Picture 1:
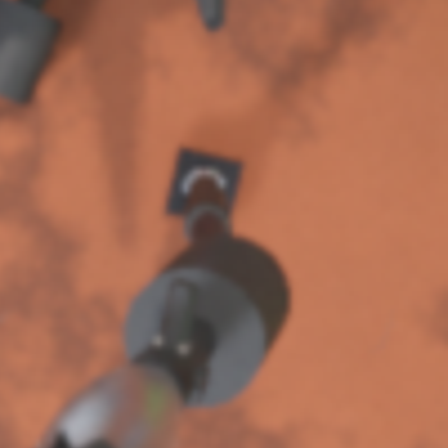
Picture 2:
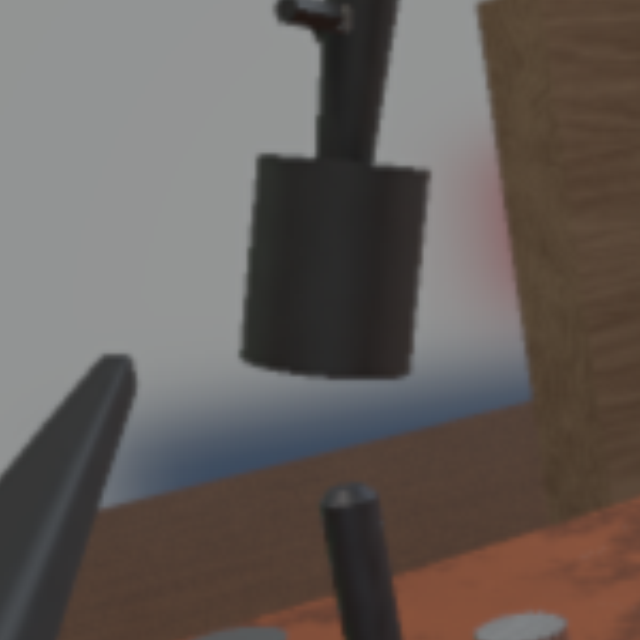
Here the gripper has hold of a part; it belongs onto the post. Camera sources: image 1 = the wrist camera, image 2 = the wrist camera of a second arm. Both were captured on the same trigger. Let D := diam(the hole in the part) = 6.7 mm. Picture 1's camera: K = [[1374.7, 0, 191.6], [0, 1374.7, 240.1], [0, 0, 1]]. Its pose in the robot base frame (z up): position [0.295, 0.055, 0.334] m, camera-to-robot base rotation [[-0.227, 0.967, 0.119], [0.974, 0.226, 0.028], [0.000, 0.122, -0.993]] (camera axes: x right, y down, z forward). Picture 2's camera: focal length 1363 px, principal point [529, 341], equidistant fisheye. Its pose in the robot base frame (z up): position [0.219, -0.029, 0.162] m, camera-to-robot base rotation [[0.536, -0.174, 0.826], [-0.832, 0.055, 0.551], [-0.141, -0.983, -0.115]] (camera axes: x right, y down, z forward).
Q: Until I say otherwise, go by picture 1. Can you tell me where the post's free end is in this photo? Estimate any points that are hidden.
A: [211, 260]

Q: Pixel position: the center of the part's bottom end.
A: [227, 296]

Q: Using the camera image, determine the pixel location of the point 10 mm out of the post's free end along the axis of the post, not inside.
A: [212, 270]

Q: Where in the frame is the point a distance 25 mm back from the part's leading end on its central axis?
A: [186, 348]

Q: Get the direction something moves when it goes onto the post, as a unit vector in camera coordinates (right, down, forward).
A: [0.00, -0.12, 0.99]

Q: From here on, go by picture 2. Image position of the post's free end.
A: [346, 487]

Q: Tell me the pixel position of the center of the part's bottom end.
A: [324, 366]

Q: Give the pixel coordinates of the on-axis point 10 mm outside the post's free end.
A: [330, 391]

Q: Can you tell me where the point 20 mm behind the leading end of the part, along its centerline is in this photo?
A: [342, 174]

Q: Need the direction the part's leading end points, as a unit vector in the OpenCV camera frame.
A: [-0.10, 0.99, 0.10]

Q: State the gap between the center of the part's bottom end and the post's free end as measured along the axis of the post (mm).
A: 12.2

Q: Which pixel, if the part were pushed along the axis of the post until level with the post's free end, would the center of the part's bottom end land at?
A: [343, 479]

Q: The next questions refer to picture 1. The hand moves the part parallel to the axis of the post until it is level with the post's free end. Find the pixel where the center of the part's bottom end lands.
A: [225, 283]

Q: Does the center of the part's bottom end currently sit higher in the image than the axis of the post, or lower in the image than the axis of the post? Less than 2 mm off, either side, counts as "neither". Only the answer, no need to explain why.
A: lower

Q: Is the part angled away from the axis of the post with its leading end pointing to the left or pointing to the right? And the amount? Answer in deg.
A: 13 degrees right

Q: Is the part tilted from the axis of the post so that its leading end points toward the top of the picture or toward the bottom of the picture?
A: up

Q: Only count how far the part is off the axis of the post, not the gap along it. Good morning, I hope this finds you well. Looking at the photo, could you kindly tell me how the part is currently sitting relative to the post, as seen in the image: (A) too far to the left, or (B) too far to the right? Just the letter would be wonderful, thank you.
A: B

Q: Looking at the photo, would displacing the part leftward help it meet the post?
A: Yes
